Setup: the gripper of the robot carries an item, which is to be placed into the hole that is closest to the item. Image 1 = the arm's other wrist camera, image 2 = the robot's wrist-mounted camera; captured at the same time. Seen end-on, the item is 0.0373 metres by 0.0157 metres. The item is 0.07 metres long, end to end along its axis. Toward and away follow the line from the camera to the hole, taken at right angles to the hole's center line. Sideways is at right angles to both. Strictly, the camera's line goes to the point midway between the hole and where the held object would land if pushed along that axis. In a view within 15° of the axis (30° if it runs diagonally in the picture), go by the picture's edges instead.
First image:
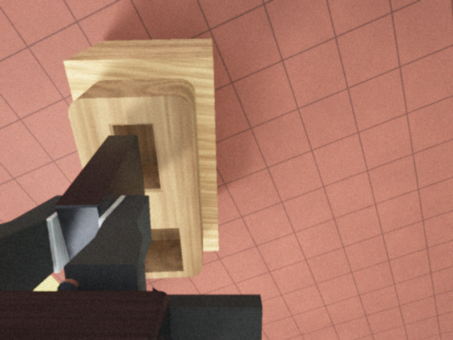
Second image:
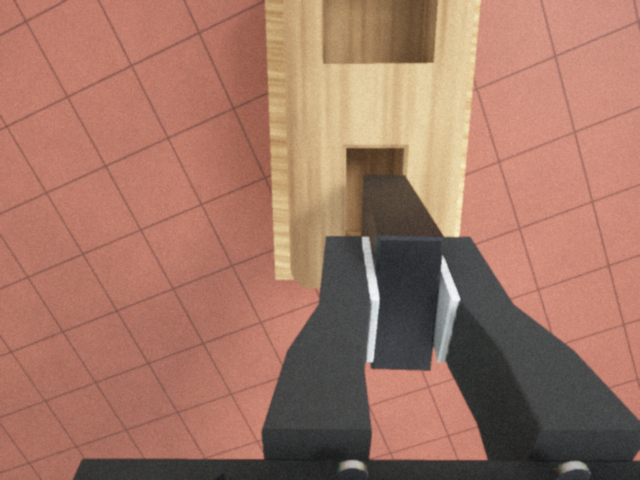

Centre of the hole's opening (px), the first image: (137, 159)
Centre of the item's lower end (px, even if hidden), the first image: (127, 165)
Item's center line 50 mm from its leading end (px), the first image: (102, 216)
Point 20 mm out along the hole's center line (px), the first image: (130, 176)
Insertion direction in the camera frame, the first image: [-0.05, -0.49, 0.87]
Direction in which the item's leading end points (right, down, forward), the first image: [-0.04, -0.45, 0.89]
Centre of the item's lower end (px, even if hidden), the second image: (381, 221)
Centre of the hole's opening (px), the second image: (373, 203)
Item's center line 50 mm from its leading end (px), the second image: (396, 274)
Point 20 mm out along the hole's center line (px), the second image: (377, 215)
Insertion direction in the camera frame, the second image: [0.05, -0.30, 0.95]
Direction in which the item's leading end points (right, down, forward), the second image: [0.04, -0.34, 0.94]
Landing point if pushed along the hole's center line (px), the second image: (378, 212)
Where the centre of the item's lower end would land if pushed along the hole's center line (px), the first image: (132, 154)
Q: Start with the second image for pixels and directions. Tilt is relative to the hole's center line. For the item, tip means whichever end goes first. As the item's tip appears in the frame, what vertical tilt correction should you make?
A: Tip tilted down
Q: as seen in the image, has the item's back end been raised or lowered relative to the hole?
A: it's been lowered.
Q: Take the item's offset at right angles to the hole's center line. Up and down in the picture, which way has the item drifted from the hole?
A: Down
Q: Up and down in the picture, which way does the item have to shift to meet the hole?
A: Up
